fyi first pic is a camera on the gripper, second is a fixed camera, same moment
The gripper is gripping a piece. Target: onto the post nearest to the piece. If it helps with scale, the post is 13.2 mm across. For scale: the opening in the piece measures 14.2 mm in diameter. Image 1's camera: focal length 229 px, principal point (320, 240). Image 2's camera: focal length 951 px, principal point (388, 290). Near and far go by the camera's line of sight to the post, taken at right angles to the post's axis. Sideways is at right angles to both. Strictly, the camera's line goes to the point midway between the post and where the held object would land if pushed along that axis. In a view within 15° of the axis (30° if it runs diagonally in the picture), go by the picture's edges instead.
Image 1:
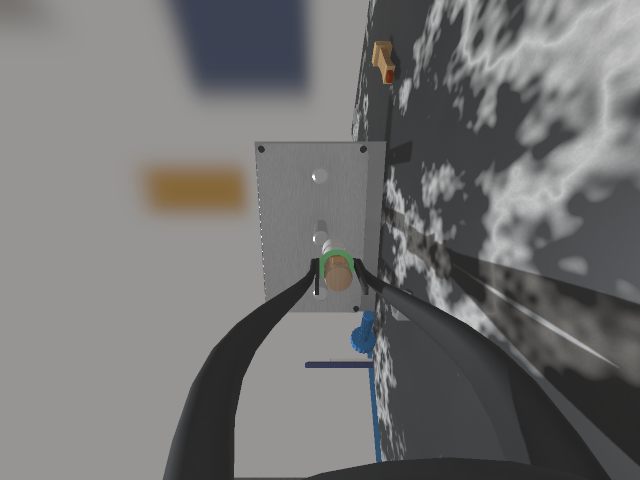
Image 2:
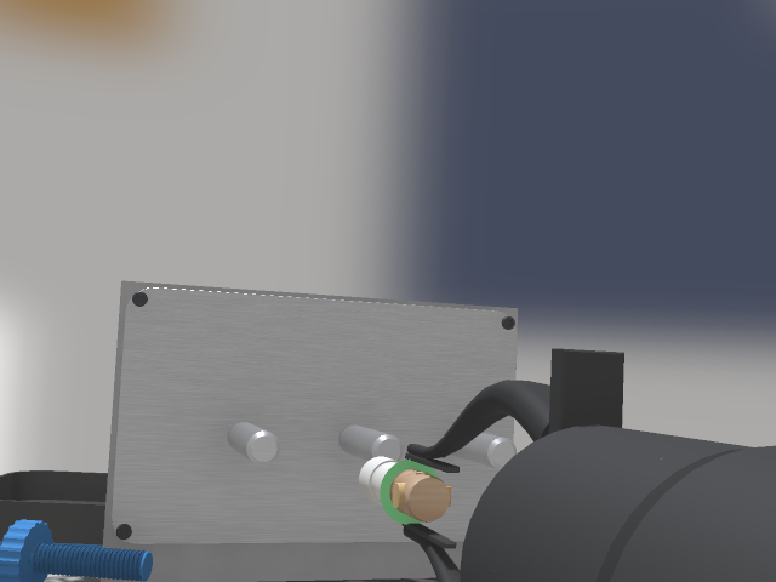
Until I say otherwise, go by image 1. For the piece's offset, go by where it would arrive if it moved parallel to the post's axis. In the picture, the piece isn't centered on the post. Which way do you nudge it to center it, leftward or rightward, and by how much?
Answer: Leftward, 9 mm
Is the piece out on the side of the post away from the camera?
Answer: Yes
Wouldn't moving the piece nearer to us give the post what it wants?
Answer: Yes
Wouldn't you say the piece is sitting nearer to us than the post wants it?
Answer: No
